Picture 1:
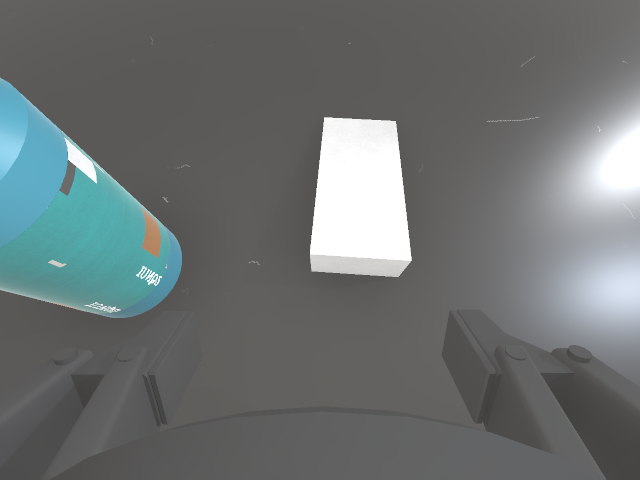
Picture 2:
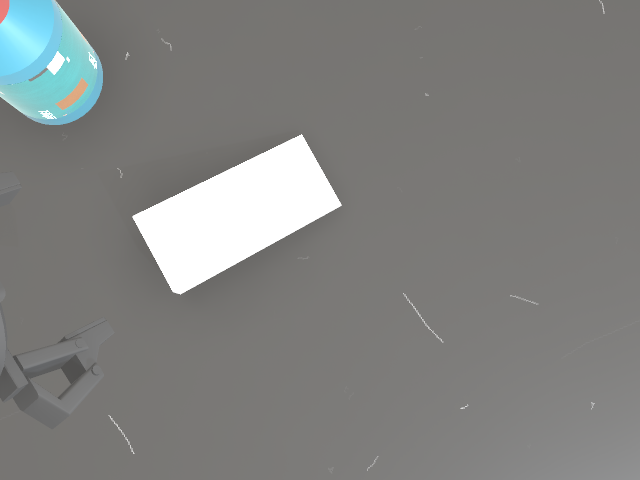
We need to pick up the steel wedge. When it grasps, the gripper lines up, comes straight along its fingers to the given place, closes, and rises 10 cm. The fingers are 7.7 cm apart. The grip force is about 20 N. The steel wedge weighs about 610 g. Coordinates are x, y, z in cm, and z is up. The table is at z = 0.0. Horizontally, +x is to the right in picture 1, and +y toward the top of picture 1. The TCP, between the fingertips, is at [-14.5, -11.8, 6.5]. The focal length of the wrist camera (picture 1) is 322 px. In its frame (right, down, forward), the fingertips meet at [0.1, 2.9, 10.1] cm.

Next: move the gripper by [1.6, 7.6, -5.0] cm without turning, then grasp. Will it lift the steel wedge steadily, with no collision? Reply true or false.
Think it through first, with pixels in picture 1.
Open fingertips: [279, 200] and [420, 199]
Their height above the table: 1.5 cm
Way in: clear.
The fingers overlap it by 2.3 cm from their tips.
Width at the pads: 4.8 cm
Once gripped, the pads press on it about 5° from head-on.
Weight: about 610 g
Center of mass: [358, 203]
The pads can hold that.
Answer: true
